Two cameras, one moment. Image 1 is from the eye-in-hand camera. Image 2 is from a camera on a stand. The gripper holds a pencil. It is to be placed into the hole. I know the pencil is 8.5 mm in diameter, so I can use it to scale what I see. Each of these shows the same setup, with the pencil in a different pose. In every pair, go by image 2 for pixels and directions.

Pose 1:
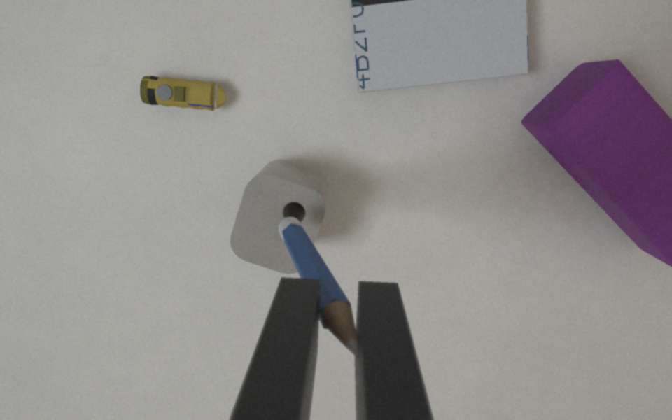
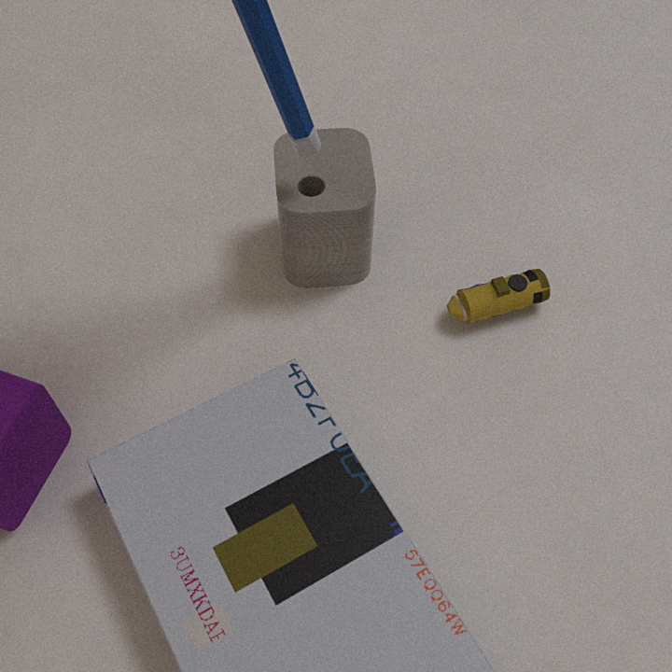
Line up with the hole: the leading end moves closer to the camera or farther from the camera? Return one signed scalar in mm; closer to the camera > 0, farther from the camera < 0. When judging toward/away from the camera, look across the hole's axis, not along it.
+1
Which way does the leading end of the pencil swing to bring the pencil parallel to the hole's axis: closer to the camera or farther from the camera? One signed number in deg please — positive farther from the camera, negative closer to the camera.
-5.7
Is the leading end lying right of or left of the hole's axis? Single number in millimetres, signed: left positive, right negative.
0
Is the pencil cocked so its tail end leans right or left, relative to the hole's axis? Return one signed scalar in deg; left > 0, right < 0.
+13.2
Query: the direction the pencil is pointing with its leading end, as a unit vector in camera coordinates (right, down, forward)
[0.22, 0.42, 0.88]

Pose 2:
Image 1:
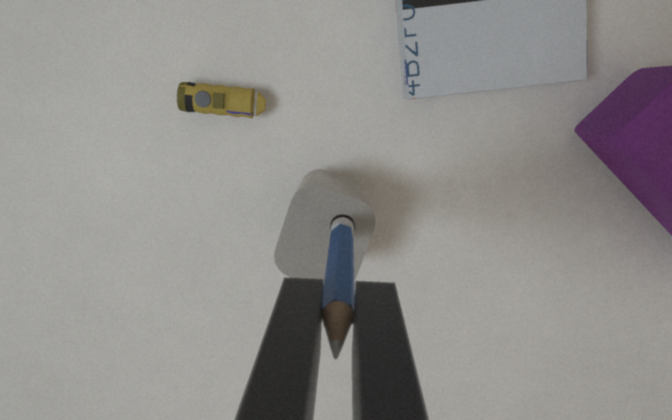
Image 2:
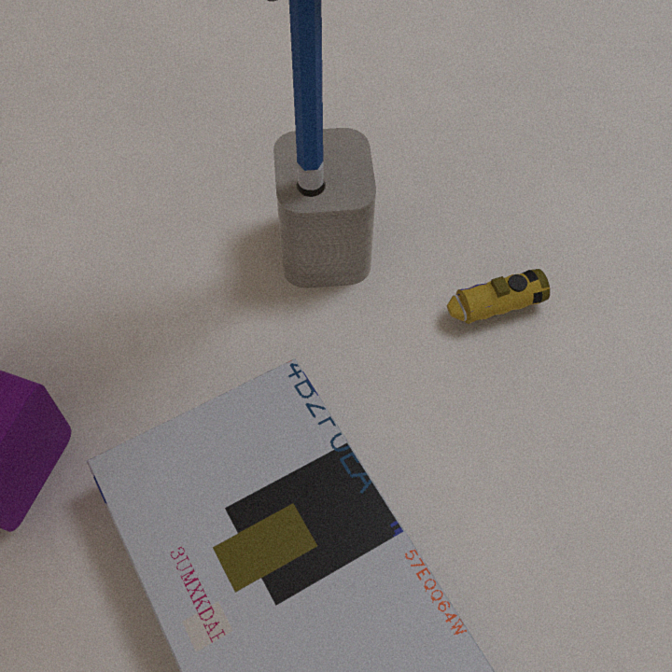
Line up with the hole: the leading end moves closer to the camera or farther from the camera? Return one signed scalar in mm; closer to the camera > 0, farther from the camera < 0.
0
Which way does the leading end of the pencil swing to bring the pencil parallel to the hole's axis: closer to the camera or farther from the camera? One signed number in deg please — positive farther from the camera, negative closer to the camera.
+0.1
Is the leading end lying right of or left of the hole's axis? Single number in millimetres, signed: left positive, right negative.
0
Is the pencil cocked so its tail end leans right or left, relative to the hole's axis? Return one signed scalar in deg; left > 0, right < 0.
0.0
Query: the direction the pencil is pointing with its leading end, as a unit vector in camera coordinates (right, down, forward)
[-0.01, 0.53, 0.85]

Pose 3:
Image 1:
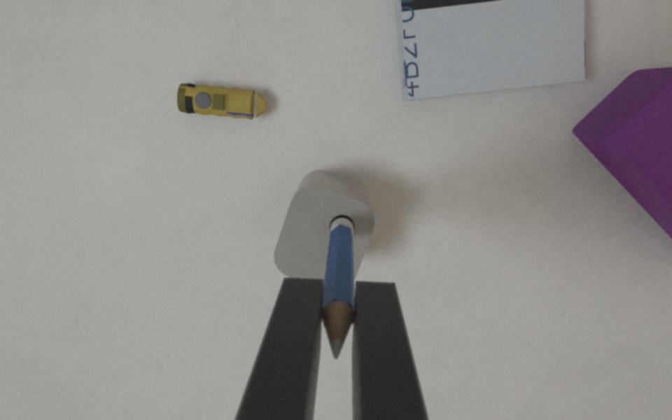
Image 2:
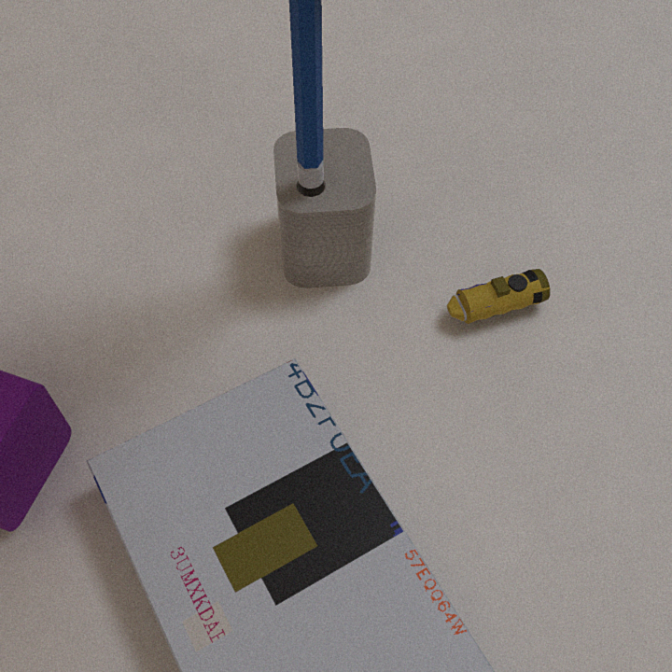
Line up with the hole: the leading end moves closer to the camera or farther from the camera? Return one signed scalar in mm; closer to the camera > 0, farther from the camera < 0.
0
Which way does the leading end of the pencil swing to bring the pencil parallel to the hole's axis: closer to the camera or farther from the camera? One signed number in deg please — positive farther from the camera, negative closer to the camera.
0.0
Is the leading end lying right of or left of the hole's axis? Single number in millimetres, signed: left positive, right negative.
0
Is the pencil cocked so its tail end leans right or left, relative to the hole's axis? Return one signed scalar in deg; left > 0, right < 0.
0.0
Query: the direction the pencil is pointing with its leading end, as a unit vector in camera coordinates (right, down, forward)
[-0.01, 0.52, 0.85]

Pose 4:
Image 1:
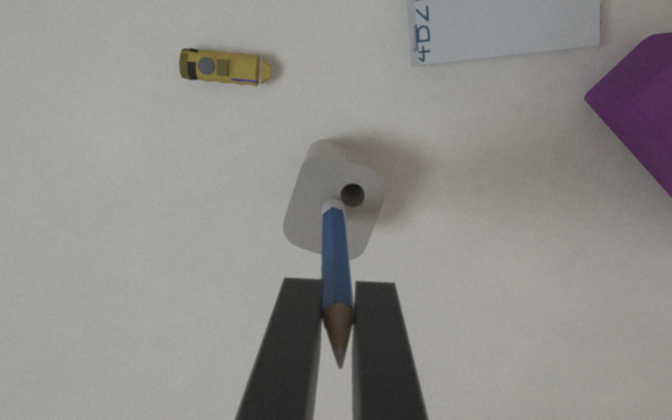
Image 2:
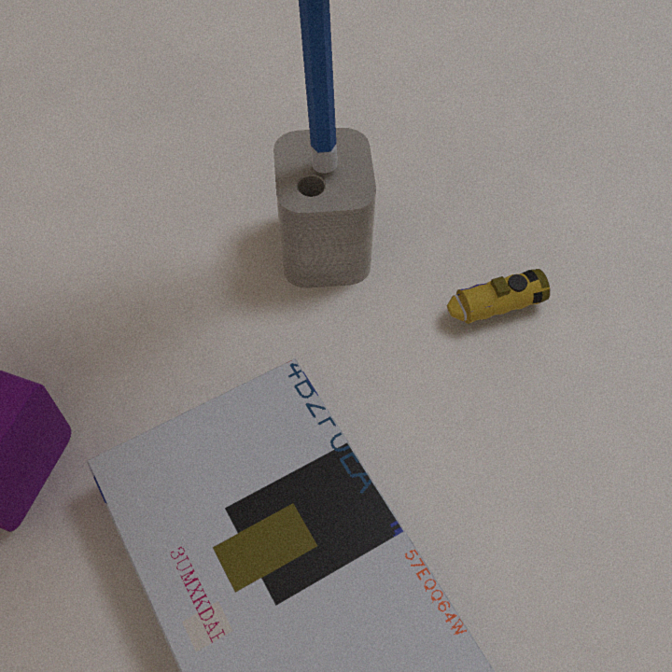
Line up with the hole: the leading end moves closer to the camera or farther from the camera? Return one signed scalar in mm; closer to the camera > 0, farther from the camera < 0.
+7
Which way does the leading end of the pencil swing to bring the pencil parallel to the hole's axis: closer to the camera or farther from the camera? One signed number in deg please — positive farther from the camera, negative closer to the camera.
+2.4
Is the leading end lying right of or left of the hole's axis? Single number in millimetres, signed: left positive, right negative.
-5
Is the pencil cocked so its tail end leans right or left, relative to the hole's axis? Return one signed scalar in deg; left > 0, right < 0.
+2.4
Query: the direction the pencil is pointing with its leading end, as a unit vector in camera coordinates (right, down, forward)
[0.04, 0.56, 0.83]

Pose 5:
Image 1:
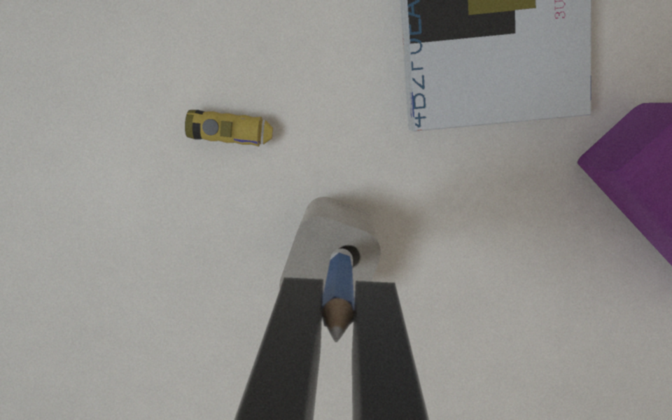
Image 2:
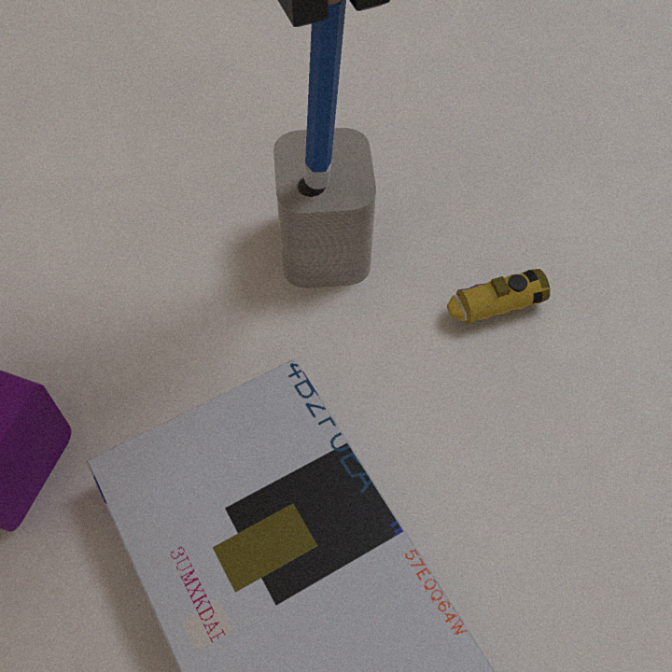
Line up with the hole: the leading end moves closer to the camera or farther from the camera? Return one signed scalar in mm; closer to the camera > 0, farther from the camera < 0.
+2
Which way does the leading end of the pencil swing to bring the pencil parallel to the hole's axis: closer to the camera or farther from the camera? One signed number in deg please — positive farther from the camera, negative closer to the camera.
-7.4
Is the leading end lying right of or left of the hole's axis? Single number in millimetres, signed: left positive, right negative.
-2
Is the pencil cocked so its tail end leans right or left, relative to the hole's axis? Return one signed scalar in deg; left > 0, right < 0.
-3.0
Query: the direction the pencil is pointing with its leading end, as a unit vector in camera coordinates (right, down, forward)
[-0.06, 0.41, 0.91]
